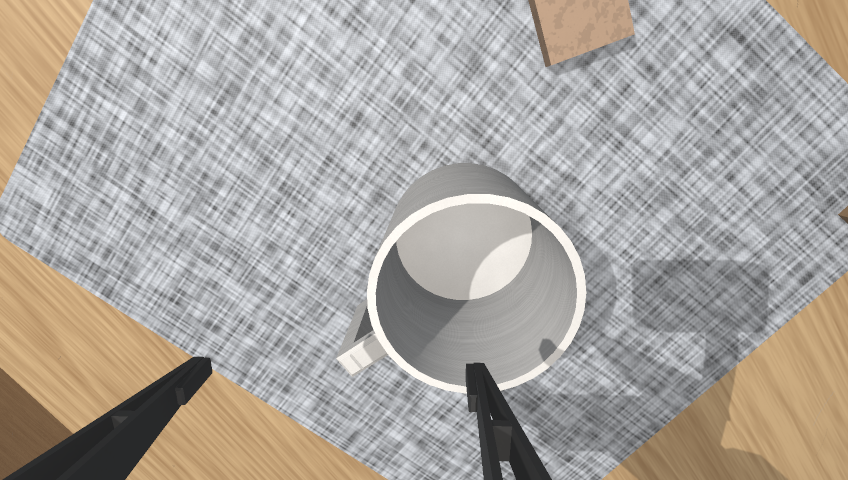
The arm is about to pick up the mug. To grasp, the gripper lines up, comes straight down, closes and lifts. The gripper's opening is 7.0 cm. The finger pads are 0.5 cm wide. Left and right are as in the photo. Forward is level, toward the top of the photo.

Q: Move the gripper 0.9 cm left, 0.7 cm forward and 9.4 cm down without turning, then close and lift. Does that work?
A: Yes.

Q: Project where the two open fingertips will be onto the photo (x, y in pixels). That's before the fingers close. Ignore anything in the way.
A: [289, 238] and [434, 240]

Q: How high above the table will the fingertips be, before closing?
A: 4.9 cm
